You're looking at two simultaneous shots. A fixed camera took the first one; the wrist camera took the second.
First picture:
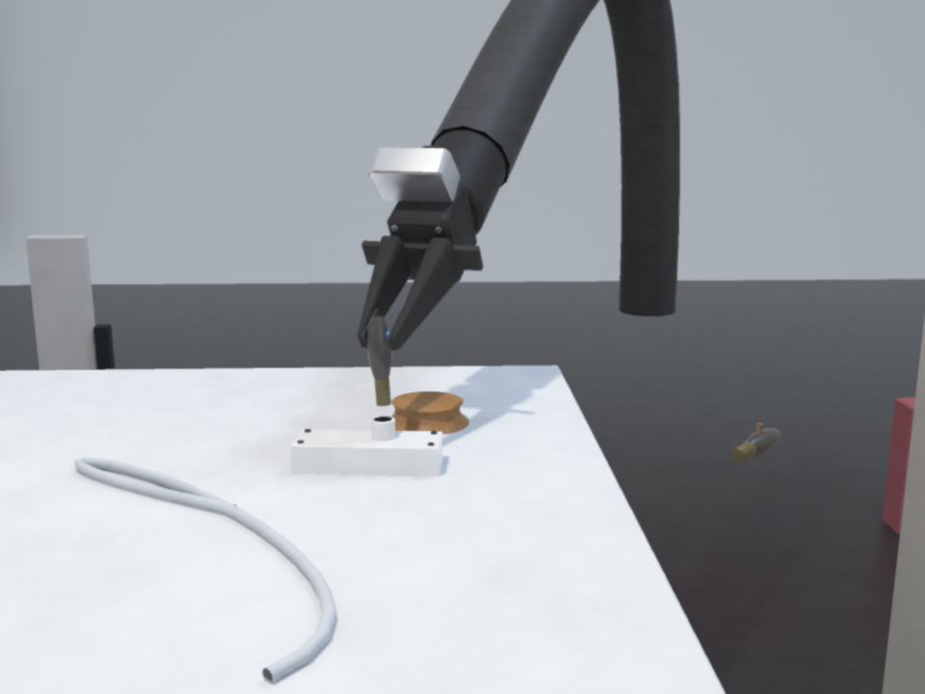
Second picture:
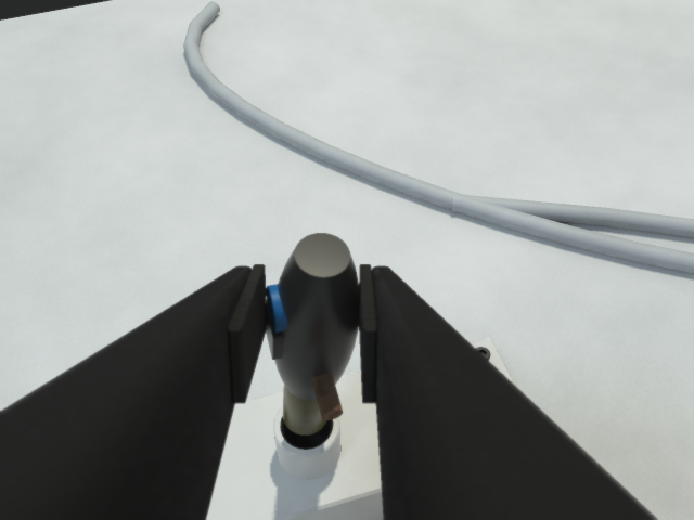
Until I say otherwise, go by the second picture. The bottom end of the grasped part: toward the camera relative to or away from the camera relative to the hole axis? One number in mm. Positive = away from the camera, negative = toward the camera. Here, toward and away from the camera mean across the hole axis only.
-2.4

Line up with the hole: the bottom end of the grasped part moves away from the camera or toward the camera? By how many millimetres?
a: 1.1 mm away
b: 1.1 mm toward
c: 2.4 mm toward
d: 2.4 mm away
d

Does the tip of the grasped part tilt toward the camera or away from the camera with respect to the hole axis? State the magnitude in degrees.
away, 4.5°

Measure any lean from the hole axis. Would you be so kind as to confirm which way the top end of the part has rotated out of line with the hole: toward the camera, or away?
Toward

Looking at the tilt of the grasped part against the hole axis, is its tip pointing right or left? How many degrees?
left, 5.0°

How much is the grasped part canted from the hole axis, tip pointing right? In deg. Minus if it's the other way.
-5.0
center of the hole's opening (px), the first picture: (382, 419)
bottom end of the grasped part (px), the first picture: (383, 404)
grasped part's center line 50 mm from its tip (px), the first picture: (377, 331)
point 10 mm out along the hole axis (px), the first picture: (382, 405)
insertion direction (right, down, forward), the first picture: [0.00, 0.97, 0.24]
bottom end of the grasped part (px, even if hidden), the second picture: (305, 414)
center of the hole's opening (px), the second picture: (306, 424)
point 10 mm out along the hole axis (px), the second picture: (304, 403)
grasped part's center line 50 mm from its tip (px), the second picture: (318, 289)
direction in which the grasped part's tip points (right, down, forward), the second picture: [-0.10, 0.61, 0.79]
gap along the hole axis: 9.4 mm
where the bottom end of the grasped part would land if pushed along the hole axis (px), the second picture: (306, 433)
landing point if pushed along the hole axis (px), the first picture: (384, 418)
